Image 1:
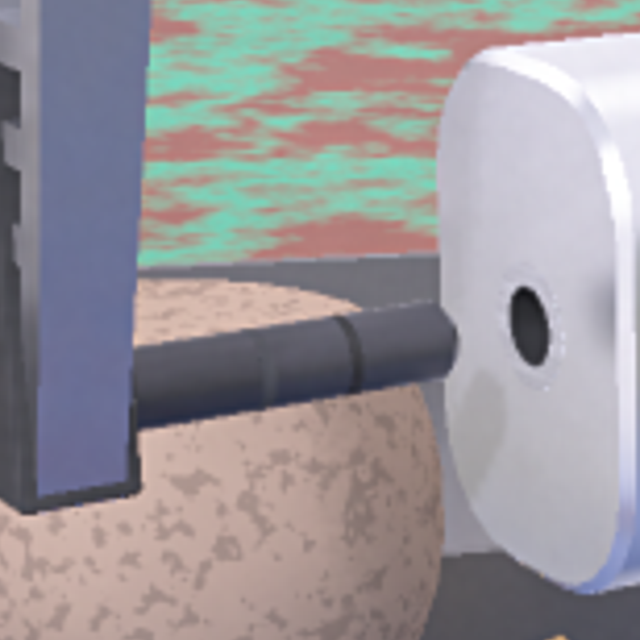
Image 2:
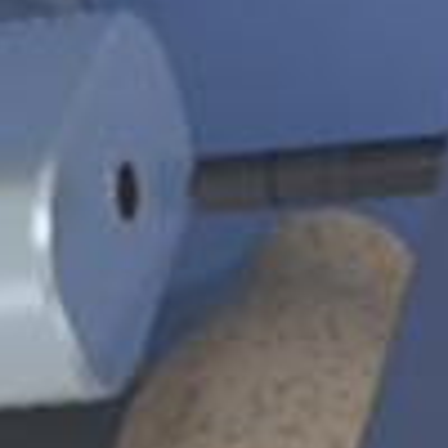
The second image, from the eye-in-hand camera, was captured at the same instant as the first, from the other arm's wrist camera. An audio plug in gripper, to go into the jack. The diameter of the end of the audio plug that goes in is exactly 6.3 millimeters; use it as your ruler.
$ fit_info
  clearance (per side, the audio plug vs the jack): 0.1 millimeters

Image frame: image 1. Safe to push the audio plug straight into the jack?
Yes. It's lined up and straight, so push it straight in.
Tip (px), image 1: (445, 338)
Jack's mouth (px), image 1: (529, 326)
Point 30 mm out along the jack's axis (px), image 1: (186, 381)
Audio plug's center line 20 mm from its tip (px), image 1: (215, 376)
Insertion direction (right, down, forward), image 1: [0.80, -0.23, 0.56]
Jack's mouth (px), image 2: (126, 191)
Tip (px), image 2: (194, 186)
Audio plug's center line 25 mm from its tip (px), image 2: (419, 165)
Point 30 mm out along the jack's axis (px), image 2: (395, 167)
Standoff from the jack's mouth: 8 mm
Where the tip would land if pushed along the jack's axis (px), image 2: (126, 192)
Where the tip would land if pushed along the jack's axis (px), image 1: (529, 324)
